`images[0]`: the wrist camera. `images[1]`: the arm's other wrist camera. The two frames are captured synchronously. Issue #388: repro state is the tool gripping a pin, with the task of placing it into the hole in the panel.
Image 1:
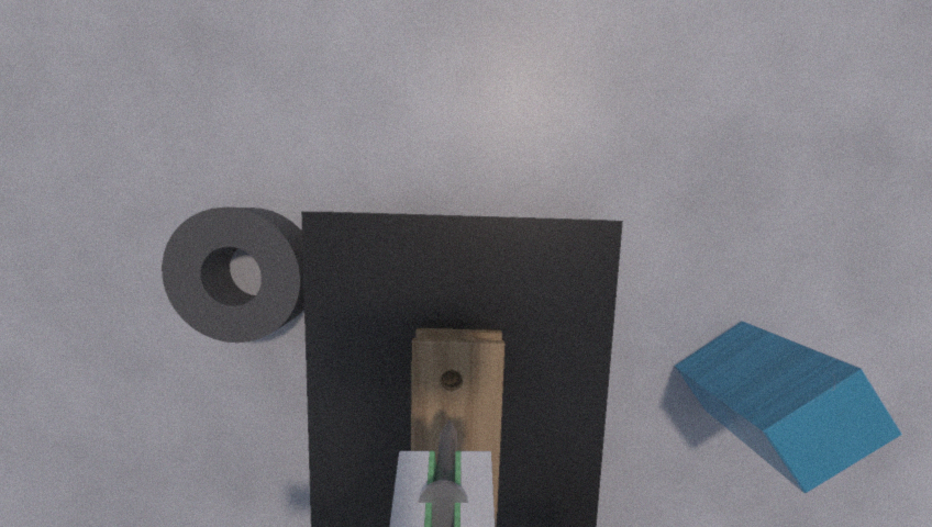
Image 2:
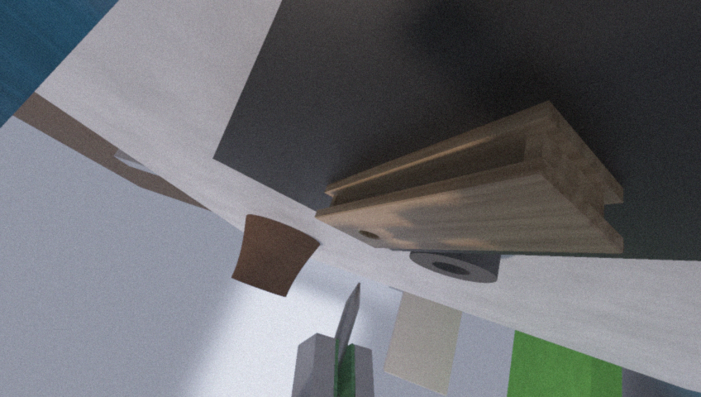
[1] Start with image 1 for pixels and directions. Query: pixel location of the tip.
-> [449, 420]
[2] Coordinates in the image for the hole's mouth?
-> [451, 381]
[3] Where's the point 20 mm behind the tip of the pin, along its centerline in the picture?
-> [446, 464]
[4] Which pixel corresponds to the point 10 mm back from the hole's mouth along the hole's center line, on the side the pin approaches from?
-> [450, 395]
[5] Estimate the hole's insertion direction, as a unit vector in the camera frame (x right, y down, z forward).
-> [0.00, -0.14, 0.99]
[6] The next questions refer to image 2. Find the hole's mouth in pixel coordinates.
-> [369, 235]
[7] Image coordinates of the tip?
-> [359, 282]
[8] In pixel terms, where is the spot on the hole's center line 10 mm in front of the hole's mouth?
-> [361, 260]
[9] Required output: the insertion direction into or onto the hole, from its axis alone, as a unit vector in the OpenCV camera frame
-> [0.32, -0.88, 0.34]
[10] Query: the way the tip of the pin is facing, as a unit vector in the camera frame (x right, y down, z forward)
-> [0.32, -0.88, 0.34]
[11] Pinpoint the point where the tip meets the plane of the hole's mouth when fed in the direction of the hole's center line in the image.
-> [375, 234]
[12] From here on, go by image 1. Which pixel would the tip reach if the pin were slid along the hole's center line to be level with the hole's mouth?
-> [452, 392]
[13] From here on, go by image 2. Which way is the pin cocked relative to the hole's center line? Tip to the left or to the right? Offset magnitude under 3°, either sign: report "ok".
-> ok
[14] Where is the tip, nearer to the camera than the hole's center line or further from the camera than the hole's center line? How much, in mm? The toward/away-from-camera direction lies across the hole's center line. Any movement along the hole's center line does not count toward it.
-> Nearer, 3.5 mm
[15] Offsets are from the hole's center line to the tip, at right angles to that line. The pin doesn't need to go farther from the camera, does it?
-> Yes, it does.
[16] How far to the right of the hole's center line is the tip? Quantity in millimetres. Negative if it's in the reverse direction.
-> +1.9
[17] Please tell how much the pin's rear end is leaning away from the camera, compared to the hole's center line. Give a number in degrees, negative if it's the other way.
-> 0
